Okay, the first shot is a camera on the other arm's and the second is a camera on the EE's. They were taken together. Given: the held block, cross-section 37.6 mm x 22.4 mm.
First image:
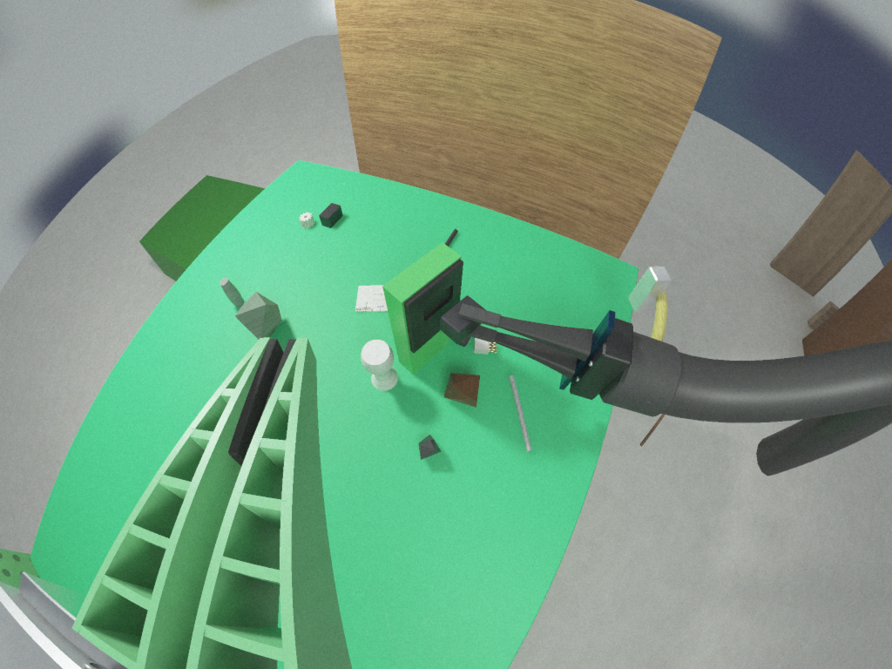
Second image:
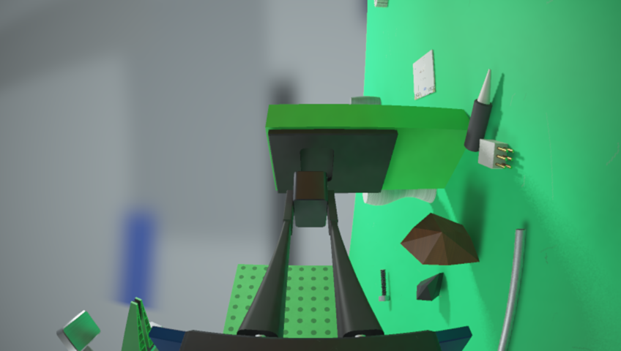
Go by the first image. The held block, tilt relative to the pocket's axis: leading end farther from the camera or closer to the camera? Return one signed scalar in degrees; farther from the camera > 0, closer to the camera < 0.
0

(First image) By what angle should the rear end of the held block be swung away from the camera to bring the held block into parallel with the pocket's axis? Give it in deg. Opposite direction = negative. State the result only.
0

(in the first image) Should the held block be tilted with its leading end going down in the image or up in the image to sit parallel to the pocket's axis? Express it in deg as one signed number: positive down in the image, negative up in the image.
0

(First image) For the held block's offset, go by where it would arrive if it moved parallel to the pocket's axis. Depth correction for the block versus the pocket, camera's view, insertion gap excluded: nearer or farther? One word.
farther

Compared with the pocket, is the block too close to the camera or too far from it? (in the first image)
Too close

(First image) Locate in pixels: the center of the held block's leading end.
(453, 312)

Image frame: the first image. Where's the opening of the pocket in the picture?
(438, 303)

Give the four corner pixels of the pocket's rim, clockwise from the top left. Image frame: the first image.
(423, 308), (453, 283), (452, 298), (424, 322)

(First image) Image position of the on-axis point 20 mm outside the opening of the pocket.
(453, 315)

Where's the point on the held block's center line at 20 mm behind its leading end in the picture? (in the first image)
(469, 325)

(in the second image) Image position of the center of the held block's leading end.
(310, 186)

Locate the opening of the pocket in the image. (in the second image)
(316, 166)

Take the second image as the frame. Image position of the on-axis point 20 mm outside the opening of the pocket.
(317, 187)

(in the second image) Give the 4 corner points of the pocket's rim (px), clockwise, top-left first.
(299, 148), (334, 148), (331, 181), (301, 181)

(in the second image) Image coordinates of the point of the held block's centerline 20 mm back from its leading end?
(310, 210)

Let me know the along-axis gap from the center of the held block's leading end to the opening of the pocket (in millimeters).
20 mm

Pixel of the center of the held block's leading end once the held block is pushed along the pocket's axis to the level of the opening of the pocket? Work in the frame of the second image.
(310, 166)

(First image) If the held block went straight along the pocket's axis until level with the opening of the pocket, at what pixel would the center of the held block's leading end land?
(438, 300)

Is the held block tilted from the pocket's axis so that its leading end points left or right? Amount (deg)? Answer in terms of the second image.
0°
